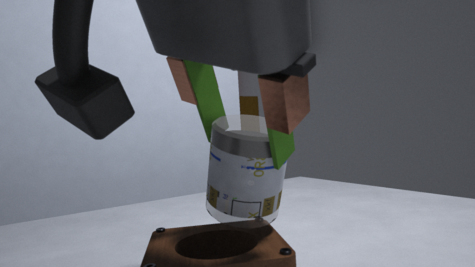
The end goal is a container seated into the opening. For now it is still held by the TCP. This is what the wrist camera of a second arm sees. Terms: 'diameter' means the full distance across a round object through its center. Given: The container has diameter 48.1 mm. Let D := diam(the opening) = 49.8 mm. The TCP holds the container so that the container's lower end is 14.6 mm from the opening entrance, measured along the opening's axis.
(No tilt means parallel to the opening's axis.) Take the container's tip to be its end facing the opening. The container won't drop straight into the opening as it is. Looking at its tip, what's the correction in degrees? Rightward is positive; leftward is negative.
+8°
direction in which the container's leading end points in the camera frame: [-0.10, 0.94, 0.31]
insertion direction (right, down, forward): [0.06, 1.00, 0.01]
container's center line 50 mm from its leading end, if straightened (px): [237, 133]
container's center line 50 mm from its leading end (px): [250, 137]
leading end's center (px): [241, 208]
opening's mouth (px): [216, 242]
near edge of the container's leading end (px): [242, 228]
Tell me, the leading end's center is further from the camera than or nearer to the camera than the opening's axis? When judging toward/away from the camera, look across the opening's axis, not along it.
further
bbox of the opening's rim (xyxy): [174, 229, 258, 259]
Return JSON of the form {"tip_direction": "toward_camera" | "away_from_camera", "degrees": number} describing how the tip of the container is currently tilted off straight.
{"tip_direction": "away_from_camera", "degrees": 19}
